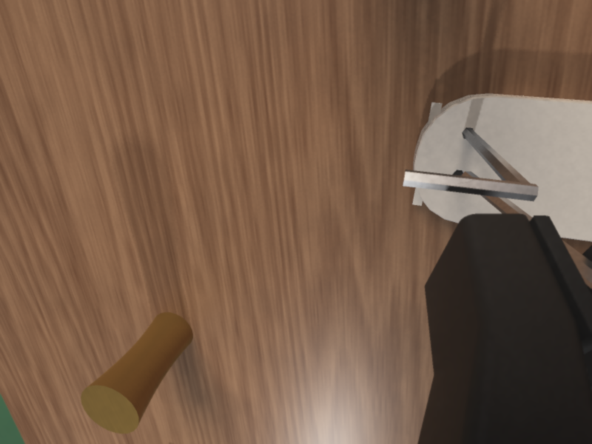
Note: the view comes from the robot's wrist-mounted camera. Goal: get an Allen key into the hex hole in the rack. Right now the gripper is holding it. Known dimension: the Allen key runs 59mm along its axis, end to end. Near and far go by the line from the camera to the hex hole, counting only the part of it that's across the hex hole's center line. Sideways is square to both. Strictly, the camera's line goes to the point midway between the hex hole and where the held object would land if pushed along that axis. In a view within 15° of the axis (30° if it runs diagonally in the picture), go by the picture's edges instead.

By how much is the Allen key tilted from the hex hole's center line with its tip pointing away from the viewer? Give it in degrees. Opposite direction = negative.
-9

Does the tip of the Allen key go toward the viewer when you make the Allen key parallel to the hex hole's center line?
no

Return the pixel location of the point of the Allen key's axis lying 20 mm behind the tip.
(503, 205)

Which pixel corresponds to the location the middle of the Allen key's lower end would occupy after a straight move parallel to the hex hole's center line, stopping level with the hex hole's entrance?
(456, 159)

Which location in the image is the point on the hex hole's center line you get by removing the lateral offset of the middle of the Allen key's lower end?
(468, 193)

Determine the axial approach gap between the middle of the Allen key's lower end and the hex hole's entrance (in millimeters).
18

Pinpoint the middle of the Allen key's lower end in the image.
(466, 175)

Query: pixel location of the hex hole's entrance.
(458, 174)

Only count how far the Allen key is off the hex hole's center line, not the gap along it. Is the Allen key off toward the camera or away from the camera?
toward the camera

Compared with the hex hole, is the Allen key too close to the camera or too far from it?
Too close

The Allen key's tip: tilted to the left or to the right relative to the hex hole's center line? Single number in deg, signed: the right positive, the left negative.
-9

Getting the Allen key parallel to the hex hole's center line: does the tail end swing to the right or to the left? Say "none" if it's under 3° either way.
left

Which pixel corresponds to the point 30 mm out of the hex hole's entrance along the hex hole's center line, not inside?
(478, 209)

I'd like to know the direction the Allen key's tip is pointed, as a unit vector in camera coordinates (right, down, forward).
[0.00, -0.43, 0.90]

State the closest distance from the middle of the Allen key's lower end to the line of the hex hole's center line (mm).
5
